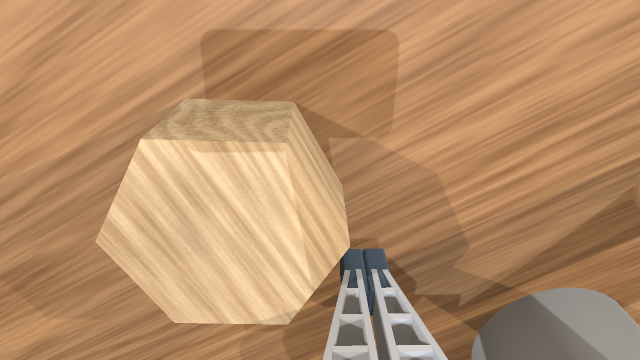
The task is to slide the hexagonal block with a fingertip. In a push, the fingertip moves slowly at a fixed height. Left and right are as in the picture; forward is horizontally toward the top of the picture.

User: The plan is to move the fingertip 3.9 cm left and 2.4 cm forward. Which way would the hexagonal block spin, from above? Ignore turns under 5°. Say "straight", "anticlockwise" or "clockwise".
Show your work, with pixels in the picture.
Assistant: The push goes from (361, 260) to (271, 216).
In the picture, it goes mostly left.
The center of mass is at (235, 209). Projected to the push's height, it's at (239, 198).
The push's line passes through the center of mass.
Pushing left, through the center of mass, slides it with almost no turn.
Answer: straight
